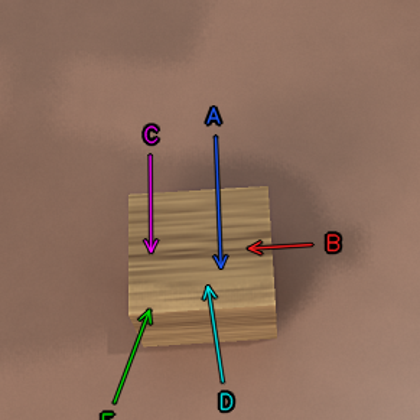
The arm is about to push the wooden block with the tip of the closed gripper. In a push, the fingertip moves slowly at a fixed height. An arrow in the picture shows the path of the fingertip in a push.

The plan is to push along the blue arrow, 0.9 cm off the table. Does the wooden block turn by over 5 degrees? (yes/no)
yes
